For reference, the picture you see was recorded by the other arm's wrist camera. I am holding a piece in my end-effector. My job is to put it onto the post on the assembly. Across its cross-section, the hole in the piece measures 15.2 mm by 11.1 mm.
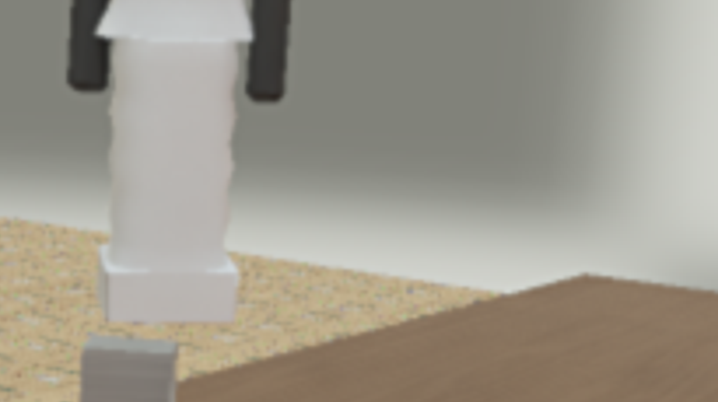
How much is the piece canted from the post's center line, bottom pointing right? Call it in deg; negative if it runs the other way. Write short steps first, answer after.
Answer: Bottom at (164,307)
50 mm back along its center line: (177,3)
If it were straight, that would be at (181,2)
The difference has a component of 3.8 px left
At about 6.29 px/mm, that's 3.8 / 6.29 = 0.6 mm
Its top leans asin(0.6 / 50) = 1° that way, so its bottom points right
Answer: 1
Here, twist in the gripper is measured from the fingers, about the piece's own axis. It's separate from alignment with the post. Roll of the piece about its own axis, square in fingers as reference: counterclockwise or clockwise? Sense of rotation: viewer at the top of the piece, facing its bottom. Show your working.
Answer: Across its bottom, its midline runs from (100,307) to (227,307)
Square in the fingers, that would run from (100,302) to (228,312)
So it's rolled about 14° counterclockwise
Answer: Counterclockwise
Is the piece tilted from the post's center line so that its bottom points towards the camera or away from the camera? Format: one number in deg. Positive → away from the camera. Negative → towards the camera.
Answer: 6
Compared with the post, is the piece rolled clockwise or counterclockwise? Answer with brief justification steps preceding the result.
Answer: Across its bottom, its midline runs from (100,307) to (227,307)
Matched to the post, that would run from (100,302) to (228,312)
So it's rolled about 14° counterclockwise
Answer: Counterclockwise
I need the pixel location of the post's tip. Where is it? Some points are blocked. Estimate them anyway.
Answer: (131,343)
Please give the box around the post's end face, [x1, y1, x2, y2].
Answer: [81, 334, 178, 354]
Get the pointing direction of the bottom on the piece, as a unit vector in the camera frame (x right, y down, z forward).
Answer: [-0.04, 0.95, 0.30]
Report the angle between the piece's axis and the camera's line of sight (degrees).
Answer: 73 deg
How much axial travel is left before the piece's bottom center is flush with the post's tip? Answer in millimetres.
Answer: 6.0 mm
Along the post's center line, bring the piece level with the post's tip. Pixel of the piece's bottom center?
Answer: (162,342)
